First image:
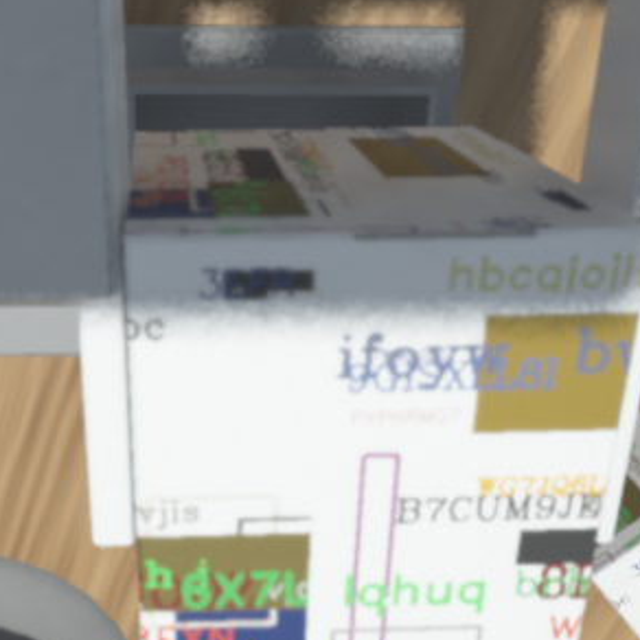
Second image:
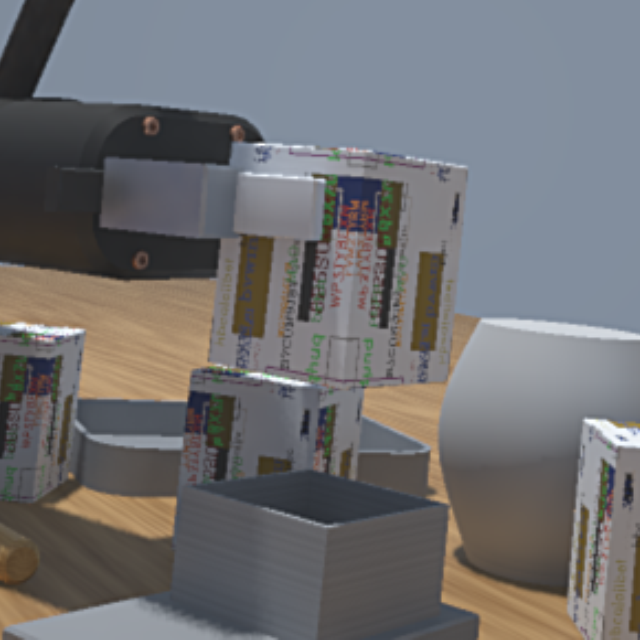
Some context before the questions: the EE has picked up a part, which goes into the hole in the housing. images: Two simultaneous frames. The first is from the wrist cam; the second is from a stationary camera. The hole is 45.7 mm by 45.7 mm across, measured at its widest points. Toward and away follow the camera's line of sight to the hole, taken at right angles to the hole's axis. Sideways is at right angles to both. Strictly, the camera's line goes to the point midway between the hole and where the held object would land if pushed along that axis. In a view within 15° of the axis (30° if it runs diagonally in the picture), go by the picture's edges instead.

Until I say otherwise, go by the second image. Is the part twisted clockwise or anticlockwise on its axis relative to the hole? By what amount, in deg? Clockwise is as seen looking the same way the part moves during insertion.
1° anticlockwise
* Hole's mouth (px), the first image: (276, 243)
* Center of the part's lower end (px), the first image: (299, 295)
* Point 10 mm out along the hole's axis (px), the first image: (283, 259)
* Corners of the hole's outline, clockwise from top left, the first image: (134, 94), (430, 95), (401, 373), (139, 375)
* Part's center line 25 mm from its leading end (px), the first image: (325, 357)
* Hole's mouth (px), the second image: (318, 495)
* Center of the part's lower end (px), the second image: (329, 373)
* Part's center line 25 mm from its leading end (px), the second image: (339, 275)
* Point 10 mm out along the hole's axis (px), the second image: (322, 455)
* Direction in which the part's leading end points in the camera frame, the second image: [-0.10, 0.99, -0.09]
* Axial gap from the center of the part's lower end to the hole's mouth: 31 mm
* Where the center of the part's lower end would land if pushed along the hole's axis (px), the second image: (316, 494)
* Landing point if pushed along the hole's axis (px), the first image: (277, 240)
